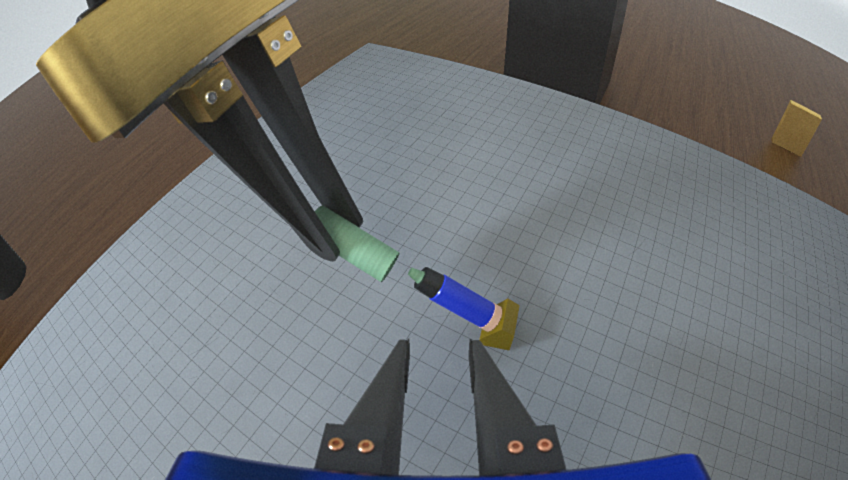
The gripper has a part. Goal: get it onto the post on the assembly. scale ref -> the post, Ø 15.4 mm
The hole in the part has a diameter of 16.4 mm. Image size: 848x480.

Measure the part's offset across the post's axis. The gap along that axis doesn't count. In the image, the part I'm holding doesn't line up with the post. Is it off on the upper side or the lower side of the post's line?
lower
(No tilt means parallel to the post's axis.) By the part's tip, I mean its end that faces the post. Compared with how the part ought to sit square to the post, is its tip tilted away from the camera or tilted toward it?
Toward it
